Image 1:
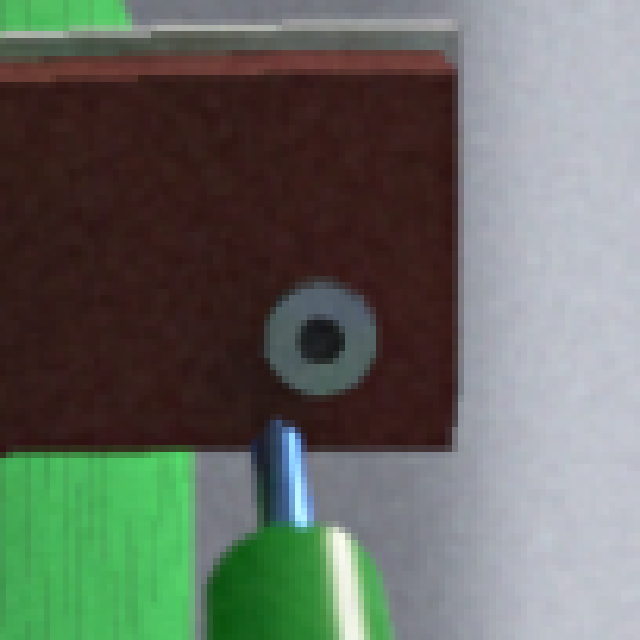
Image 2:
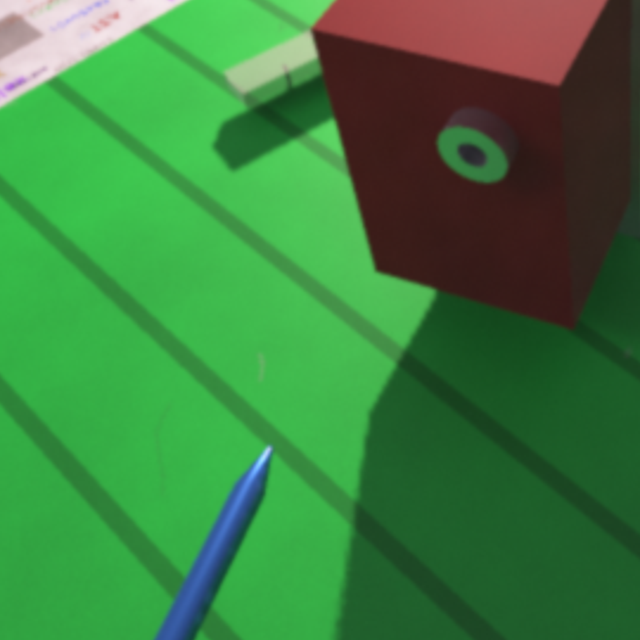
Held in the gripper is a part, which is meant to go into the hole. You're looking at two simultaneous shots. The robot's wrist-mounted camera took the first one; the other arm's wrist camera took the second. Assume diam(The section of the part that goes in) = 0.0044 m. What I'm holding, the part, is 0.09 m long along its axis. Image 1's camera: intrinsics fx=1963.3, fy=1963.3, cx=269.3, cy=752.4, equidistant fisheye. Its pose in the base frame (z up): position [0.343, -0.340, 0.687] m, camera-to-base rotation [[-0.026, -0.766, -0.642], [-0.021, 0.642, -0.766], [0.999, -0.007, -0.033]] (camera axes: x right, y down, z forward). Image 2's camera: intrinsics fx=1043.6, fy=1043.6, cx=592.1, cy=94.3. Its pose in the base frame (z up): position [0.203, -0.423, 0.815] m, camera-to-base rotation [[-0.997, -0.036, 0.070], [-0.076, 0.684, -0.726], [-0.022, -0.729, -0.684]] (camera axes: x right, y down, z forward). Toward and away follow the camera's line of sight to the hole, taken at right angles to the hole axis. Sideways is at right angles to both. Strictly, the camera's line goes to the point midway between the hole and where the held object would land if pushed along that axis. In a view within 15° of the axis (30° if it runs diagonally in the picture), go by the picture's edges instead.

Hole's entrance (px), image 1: (320, 340)
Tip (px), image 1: (273, 422)
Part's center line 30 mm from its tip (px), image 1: (290, 576)
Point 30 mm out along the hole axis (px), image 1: (320, 404)
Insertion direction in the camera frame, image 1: [0.03, -0.42, 0.91]
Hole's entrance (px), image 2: (472, 155)
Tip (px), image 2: (270, 447)
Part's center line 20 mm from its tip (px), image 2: (199, 590)
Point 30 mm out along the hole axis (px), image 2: (389, 291)
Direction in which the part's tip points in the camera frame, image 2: [0.21, -0.62, 0.75]
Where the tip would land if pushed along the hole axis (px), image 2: (447, 163)
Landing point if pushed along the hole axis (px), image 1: (285, 297)
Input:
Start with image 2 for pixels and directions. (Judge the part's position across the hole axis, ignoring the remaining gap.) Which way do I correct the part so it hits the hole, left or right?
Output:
right
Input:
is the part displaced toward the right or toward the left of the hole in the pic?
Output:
toward the left
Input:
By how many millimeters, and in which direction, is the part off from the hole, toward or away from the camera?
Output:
5.9 mm away from the camera
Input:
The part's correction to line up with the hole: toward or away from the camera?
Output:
Toward
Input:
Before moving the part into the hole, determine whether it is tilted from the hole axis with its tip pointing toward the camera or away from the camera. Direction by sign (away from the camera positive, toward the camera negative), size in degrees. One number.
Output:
7
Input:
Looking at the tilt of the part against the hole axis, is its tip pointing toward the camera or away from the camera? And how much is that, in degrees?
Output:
Away, 7°
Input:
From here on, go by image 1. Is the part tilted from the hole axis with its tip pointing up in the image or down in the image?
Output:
Up
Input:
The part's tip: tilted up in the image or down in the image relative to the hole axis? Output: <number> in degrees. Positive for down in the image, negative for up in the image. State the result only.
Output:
-8
